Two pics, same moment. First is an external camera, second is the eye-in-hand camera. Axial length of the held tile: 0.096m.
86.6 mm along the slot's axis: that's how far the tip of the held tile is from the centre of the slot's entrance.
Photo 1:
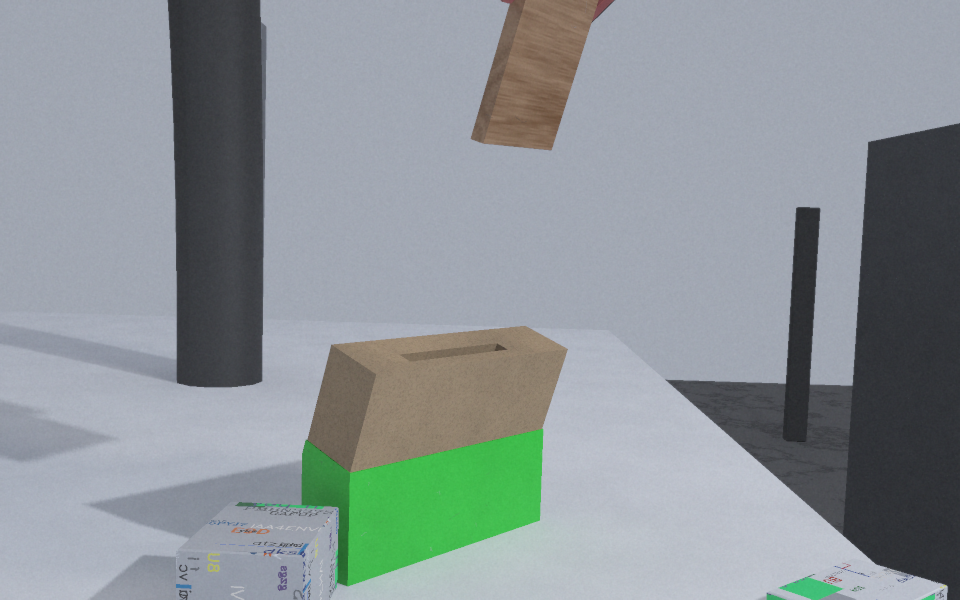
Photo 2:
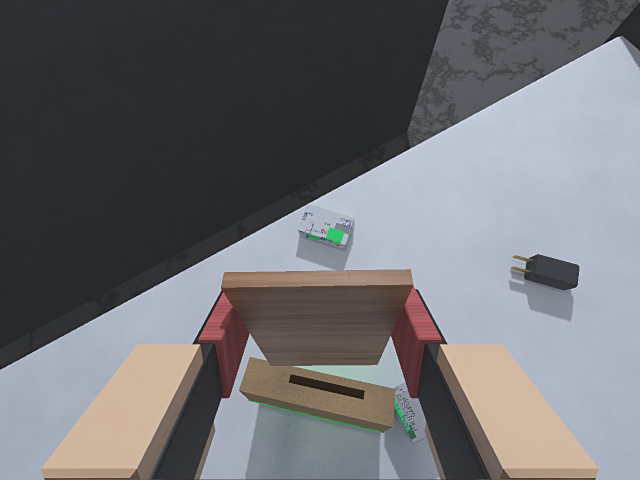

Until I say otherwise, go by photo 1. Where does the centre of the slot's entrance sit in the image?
(456, 351)
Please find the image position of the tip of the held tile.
(513, 145)
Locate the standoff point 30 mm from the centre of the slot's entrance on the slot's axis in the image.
(476, 283)
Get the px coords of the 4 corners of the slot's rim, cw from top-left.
(399, 354), (497, 343), (507, 349), (410, 361)
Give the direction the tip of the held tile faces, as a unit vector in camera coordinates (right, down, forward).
[-0.28, 0.92, 0.26]
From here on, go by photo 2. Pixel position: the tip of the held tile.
(323, 360)
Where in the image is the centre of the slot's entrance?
(326, 386)
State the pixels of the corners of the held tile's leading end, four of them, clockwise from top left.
(271, 355), (376, 354), (377, 365), (270, 366)
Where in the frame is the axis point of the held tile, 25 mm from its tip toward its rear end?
(322, 347)
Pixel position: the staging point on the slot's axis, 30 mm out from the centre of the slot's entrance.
(327, 378)
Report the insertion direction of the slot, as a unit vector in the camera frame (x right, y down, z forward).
[0.00, 0.57, 0.82]
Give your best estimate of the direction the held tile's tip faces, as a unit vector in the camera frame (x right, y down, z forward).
[0.03, 0.57, 0.82]
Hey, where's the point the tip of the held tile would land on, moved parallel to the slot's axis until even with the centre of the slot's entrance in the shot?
(322, 390)
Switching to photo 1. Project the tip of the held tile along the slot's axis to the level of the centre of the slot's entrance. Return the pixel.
(454, 348)
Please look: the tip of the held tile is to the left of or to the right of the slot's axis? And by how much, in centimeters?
0.1 cm left
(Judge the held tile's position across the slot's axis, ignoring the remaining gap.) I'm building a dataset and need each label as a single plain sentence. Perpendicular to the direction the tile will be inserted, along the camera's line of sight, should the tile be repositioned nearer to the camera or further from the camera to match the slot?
It should be repositioned nearer to the camera.
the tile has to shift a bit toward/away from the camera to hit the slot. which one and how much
toward, 4 mm
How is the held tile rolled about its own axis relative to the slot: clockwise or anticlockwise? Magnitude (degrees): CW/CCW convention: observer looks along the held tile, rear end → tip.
12° anticlockwise
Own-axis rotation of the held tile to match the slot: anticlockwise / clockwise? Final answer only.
clockwise
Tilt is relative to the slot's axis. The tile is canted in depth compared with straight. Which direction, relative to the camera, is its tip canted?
Toward the camera
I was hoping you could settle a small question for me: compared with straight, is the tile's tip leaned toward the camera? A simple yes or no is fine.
Yes
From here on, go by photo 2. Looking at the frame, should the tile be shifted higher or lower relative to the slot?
Higher
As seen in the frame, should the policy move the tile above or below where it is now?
Above
